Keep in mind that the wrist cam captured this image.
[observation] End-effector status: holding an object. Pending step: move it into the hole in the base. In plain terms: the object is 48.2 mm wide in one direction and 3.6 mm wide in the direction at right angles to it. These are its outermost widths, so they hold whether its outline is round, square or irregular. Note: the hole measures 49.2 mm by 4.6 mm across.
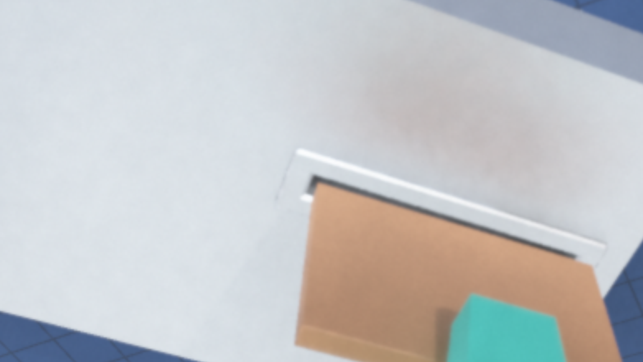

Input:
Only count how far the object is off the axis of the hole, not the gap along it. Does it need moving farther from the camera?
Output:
Yes.
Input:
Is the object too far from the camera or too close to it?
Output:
Too close to the camera, by 5.8 mm.
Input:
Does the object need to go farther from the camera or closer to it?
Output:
Farther from the camera, by 5.8 mm.
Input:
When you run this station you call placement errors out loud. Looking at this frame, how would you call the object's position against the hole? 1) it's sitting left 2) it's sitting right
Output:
2
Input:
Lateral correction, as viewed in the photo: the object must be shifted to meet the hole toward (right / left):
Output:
Left
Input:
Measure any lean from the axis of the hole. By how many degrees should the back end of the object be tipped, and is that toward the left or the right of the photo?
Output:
3°, toward the left.
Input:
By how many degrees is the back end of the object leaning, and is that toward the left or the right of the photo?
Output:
3°, toward the right.
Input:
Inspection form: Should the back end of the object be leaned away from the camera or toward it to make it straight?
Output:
The back end should be leaned 8° away from the camera.
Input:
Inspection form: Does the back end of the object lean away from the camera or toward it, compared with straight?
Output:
The back end leans 8° toward the camera.
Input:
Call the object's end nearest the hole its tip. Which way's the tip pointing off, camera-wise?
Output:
Away from the camera.
